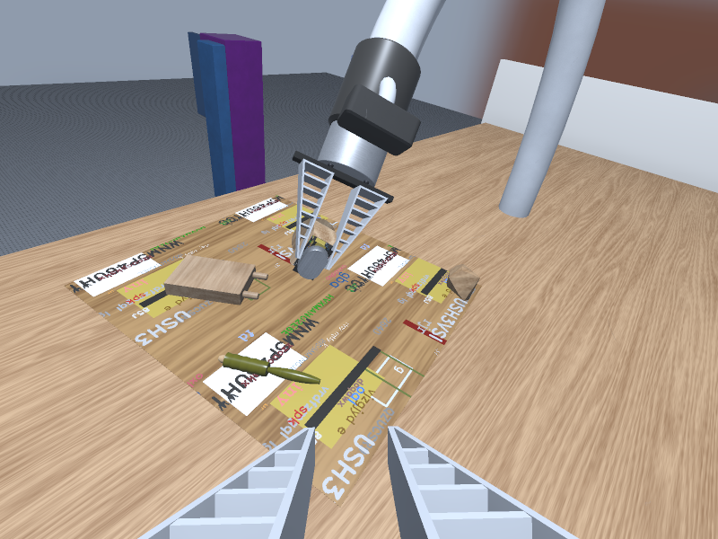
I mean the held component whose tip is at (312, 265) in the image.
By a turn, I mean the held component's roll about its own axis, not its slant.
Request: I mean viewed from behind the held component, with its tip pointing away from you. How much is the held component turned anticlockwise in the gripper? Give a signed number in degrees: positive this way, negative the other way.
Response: 7
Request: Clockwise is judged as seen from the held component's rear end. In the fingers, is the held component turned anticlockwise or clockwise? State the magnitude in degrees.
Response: anticlockwise, 7 deg
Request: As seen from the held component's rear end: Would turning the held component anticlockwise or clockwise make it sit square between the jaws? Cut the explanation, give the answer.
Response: clockwise
